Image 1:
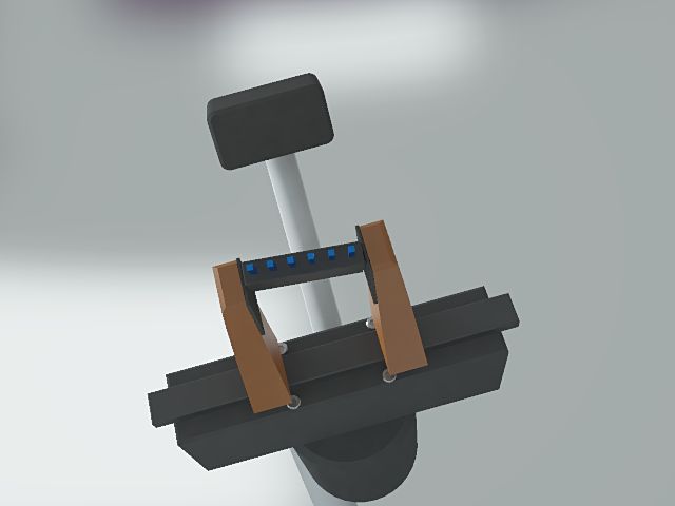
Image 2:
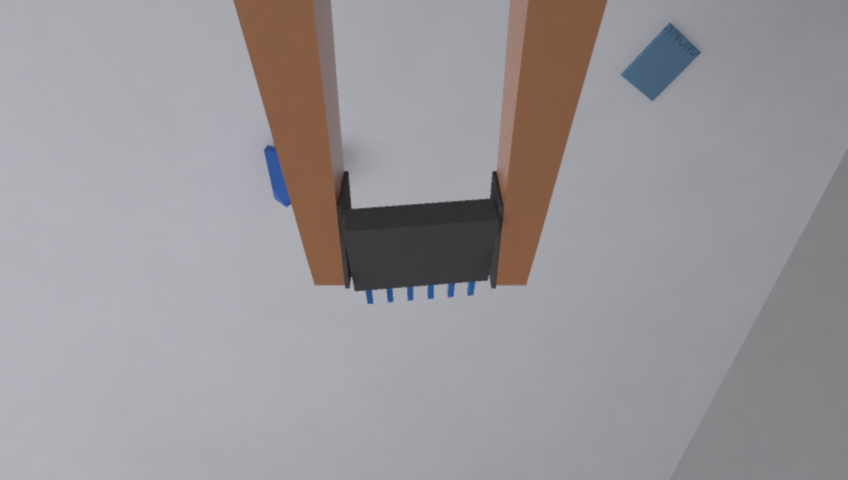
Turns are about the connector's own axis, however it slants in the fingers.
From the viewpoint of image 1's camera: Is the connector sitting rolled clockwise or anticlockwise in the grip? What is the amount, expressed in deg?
5 deg clockwise

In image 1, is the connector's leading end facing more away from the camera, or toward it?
toward
